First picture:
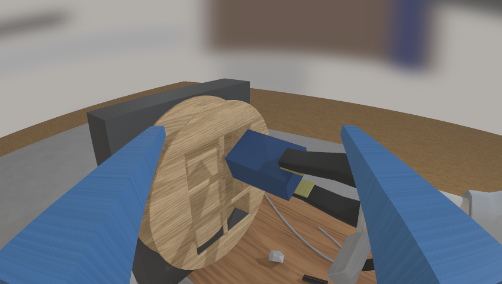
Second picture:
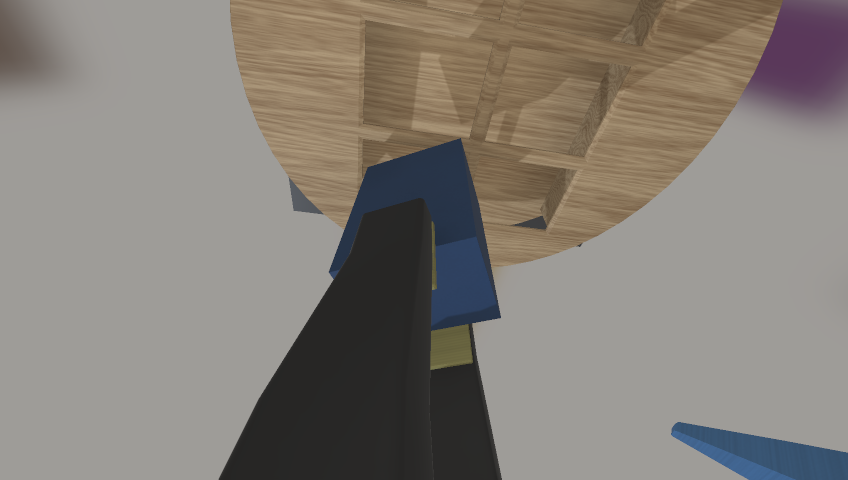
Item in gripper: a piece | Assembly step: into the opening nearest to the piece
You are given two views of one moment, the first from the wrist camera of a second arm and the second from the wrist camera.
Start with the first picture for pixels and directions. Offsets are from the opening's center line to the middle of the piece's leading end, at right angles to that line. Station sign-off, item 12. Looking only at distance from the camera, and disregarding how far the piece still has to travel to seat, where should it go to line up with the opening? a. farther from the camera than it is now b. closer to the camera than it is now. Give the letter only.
a
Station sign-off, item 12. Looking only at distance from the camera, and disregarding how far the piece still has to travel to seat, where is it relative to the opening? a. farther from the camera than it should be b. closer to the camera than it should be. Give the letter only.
b
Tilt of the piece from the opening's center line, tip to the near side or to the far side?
near side
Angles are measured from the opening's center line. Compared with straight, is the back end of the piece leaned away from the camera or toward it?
Away from the camera
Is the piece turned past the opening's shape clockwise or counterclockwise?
counterclockwise
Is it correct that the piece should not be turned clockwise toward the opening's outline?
No
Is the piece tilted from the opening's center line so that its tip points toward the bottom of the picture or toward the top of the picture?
up
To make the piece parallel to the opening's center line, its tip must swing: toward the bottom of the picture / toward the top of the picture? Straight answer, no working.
down
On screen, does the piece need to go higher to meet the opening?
Yes
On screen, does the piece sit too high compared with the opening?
No
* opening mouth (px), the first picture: [238, 146]
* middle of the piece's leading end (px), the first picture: [240, 153]
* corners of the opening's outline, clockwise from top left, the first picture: [224, 136], [251, 124], [251, 154], [225, 169]
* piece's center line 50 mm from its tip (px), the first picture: [278, 167]
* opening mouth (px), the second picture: [409, 183]
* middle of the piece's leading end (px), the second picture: [425, 186]
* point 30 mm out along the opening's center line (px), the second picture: [406, 219]
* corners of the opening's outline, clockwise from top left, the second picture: [362, 139], [465, 155], [449, 219], [360, 208]
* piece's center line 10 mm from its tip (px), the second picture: [424, 196]
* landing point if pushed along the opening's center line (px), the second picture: [425, 178]
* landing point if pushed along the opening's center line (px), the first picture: [235, 151]
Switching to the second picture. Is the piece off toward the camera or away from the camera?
toward the camera
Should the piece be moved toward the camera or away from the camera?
away from the camera
